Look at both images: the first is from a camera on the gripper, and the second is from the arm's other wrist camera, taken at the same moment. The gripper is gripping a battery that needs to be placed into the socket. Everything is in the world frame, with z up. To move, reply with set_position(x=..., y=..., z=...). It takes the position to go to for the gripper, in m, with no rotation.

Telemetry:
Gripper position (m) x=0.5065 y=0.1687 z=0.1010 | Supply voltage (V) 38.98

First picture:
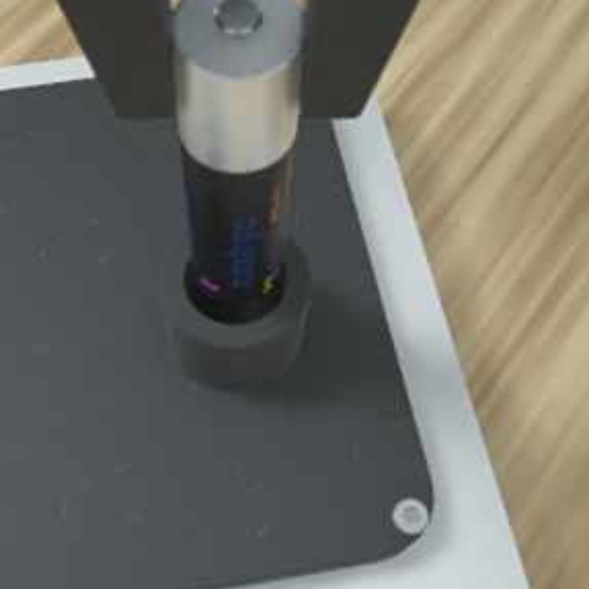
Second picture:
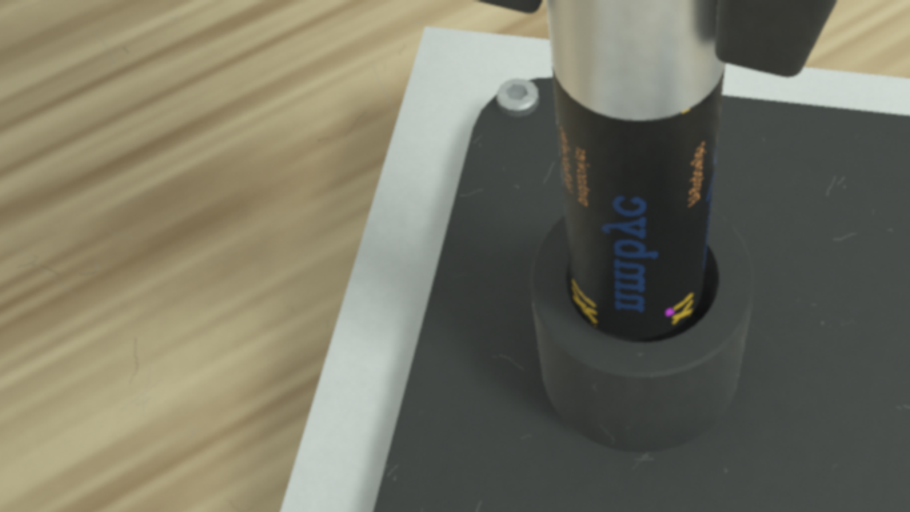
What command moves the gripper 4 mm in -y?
set_position(x=0.5065, y=0.1647, z=0.1010)
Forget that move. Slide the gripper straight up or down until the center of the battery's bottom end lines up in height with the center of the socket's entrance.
set_position(x=0.5065, y=0.1687, z=0.0999)
